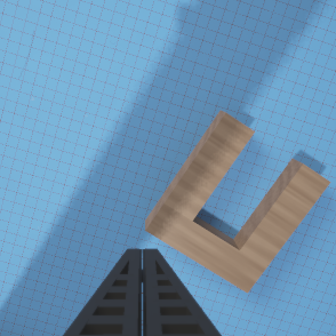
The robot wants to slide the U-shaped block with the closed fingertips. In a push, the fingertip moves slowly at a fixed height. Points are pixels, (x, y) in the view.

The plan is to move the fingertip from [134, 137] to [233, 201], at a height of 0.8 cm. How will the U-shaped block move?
It slides, and turns clockwise by about 10° (seen from above).
